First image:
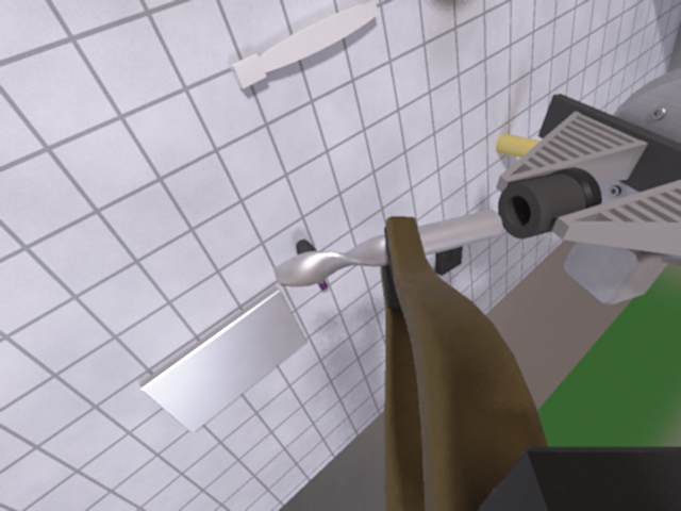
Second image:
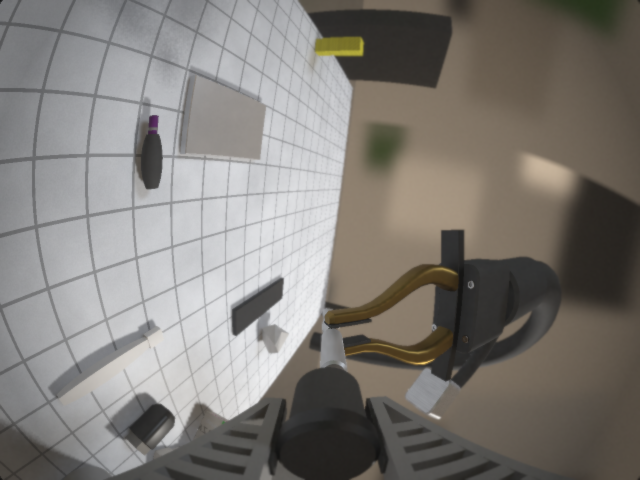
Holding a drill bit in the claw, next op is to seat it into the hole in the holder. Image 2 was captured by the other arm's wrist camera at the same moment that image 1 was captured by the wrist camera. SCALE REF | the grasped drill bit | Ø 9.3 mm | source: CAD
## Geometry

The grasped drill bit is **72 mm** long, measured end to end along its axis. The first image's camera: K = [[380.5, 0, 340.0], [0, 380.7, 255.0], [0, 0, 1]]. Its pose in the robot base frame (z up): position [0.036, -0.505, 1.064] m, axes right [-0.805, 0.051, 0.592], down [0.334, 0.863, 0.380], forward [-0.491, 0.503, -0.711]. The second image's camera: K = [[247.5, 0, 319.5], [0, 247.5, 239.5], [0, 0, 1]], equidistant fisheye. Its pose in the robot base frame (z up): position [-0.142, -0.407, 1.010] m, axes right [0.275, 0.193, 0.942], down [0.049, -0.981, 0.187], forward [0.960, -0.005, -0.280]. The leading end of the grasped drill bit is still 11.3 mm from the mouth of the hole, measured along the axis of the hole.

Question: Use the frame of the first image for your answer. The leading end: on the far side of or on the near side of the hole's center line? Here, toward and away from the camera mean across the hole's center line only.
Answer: Near side
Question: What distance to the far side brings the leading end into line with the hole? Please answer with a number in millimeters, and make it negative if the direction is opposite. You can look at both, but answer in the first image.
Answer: 1.1
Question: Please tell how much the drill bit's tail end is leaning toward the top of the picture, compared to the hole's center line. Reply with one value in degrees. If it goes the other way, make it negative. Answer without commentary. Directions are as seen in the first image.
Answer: 0.0
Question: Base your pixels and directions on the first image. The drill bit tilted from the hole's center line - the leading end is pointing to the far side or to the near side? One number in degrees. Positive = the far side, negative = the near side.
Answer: 0.0
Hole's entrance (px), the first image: [517, 211]
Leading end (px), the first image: [494, 223]
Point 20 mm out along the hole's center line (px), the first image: [468, 223]
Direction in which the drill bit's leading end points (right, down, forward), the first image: [0.93, -0.23, 0.29]
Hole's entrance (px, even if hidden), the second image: [327, 393]
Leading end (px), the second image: [333, 373]
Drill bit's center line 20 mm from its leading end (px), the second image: [332, 348]
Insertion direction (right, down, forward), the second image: [-0.02, 0.00, -1.00]
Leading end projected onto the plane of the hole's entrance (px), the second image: [334, 392]
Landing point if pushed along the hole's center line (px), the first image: [521, 216]
